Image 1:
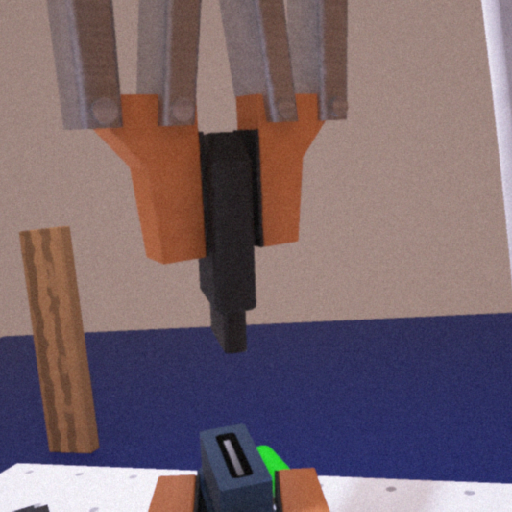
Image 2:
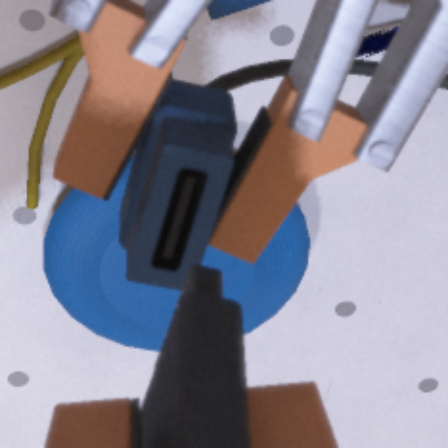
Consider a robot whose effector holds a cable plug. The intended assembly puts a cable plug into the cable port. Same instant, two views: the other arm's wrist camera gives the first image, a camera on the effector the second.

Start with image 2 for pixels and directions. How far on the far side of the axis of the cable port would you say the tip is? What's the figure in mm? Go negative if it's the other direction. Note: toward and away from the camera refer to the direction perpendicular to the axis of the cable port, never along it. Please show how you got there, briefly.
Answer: Image 2: tip at x=187, y=320, cable port at x=179, y=220
Image 1: tip at x=228, y=339, cable port at x=233, y=453
Let g be the gap along the axis, d the offset away from image 2's camera, and s the offset to the right in image 2
s ≈ 0.7 mm
In image 2 it looks 14.6 mm out along the axis: 0.53 g + 0.85 d = 14.6
In image 1 it looks 25.1 mm out along the axis: 0.86 g + 0.45 d - 0.24 s = 25.1
Solving: g = 30.3 mm, d = -1.7 mm
Final answer: -1.7
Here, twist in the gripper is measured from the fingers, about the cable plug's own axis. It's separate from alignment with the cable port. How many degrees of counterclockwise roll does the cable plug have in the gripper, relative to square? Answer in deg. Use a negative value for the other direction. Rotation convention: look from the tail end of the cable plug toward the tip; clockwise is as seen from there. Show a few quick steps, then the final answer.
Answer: Across its tip, its midline runs from x=171, y=317 to x=203, y=324
Square in the fingers, that would run from x=170, y=321 to x=204, y=319
So it's rolled about 19° clockwise
Final answer: -19
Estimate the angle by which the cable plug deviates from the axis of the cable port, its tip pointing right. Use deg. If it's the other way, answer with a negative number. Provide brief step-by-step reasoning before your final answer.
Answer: Tip at x=187, y=320
20 mm back along its center line: x=187, y=420
If it were straight, that would be at x=192, y=415
The difference has a component of 5.1 px left
At about 7.57 px/mm, that's 5.1 / 7.57 = 0.7 mm
Its tail end leans asin(0.7 / 20) = 2° that way, so its tip points right
Final answer: +2
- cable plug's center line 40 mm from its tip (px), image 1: x=220, y=165
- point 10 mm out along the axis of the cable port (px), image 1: x=231, y=416
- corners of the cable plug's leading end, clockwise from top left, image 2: x=191, y=261, x=224, y=269, x=184, y=377, x=152, y=370
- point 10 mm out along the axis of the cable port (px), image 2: x=180, y=253
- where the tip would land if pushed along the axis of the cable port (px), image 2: x=182, y=210
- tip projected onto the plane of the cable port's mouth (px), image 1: x=234, y=458
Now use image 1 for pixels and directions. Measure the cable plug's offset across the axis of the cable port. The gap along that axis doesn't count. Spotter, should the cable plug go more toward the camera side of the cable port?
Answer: No
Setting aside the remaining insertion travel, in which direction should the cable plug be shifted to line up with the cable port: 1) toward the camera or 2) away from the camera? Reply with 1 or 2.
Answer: 2
